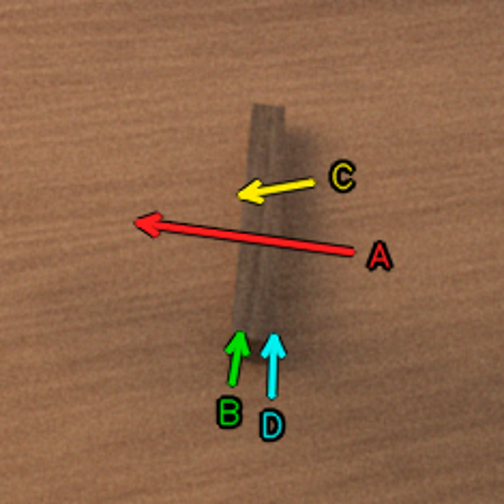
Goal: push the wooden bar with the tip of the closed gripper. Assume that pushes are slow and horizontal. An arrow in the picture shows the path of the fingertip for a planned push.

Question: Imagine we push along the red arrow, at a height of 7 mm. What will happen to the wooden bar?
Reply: It slides, and turns clockwise by about 40° (seen from above).
